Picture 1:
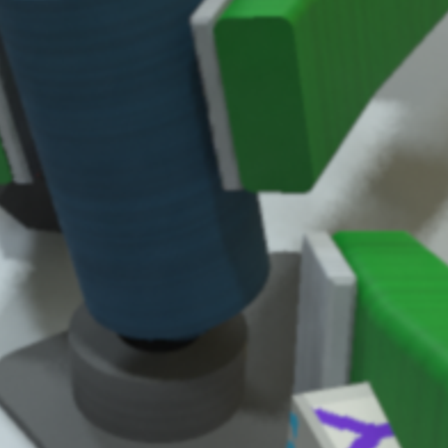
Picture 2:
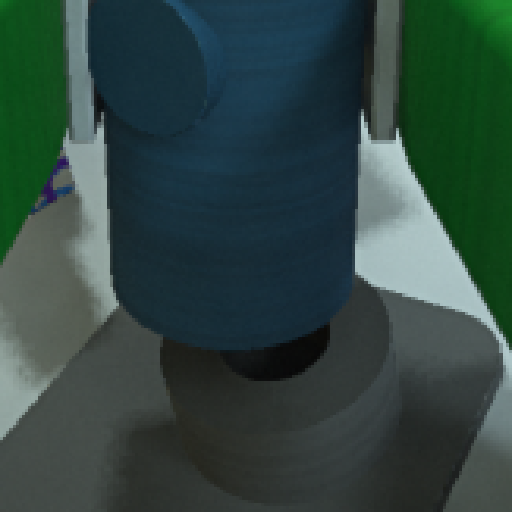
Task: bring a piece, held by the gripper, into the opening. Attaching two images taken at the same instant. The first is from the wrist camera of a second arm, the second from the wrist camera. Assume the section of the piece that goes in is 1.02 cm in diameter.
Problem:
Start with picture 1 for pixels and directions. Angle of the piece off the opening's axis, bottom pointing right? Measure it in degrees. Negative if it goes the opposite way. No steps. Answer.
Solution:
12
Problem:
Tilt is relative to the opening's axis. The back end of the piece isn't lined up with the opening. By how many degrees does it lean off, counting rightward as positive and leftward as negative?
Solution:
-12°
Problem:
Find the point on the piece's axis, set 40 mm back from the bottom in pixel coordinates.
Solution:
(116, 30)
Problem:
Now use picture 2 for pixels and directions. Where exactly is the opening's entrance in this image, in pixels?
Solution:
(274, 336)
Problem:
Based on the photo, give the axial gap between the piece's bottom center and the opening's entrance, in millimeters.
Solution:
3 mm
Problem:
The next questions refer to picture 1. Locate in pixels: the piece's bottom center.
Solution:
(185, 316)
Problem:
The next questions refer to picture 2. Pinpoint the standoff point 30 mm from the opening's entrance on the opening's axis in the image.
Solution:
(220, 97)
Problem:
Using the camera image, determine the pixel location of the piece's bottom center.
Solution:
(232, 320)
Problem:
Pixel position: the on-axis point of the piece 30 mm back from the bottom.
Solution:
(232, 53)
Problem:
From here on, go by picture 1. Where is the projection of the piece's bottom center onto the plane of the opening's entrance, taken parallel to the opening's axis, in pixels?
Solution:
(184, 333)
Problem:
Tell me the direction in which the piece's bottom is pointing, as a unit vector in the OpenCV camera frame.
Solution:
[0.22, 0.77, 0.61]
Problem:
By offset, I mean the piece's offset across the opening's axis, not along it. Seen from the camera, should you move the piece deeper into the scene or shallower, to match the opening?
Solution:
Deeper
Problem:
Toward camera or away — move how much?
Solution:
1 mm away from the camera.
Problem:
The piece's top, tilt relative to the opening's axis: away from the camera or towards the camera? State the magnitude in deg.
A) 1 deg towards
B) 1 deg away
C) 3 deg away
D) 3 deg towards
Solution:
D
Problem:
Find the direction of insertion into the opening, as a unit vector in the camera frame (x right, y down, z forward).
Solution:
[0.01, 0.81, 0.59]
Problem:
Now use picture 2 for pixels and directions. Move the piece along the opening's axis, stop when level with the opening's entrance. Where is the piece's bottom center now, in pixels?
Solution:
(237, 340)
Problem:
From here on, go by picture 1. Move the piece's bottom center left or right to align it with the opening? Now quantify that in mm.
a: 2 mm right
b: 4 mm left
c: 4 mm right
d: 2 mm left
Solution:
b
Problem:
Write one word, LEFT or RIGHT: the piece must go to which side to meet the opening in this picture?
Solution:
LEFT
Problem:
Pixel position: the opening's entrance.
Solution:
(158, 327)
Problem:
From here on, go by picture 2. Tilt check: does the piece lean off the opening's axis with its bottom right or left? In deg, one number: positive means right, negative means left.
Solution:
-11
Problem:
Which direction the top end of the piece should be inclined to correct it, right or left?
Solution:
It should be inclined to the left.
